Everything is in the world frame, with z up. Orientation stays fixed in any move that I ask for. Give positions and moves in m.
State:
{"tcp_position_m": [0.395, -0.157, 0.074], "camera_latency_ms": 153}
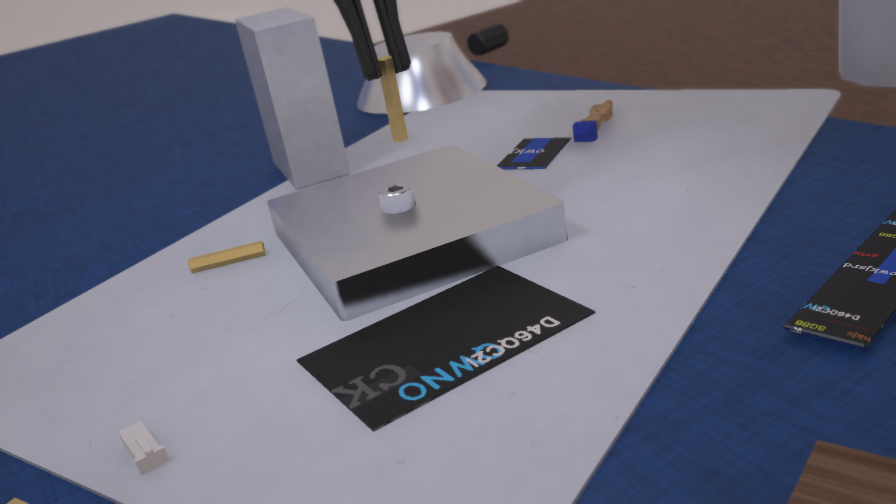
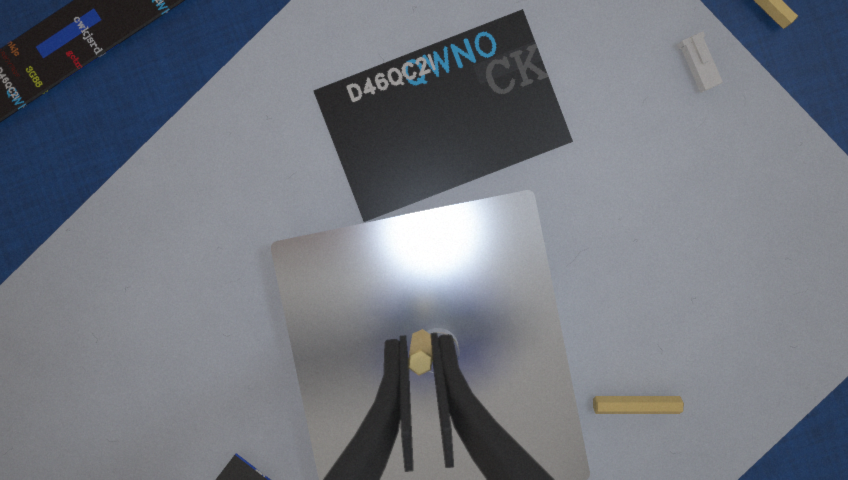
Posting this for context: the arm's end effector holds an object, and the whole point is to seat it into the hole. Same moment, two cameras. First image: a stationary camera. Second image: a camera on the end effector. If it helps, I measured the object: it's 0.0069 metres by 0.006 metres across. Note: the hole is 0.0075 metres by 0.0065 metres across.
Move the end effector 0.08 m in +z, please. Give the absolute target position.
[0.395, -0.157, 0.154]

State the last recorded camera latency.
153 ms
